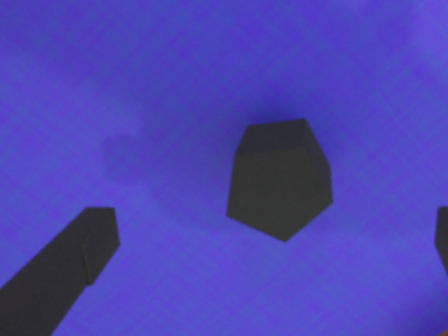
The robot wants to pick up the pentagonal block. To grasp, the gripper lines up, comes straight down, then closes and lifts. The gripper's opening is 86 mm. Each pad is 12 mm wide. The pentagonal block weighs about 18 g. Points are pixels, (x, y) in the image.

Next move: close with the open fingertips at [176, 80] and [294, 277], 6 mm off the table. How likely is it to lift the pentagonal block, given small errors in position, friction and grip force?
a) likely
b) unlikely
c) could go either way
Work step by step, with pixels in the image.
Way in: clear.
The fingers overlap it by 20 mm from their tips.
They only catch its edge, so the first finger pushes it aside.
Answer: b
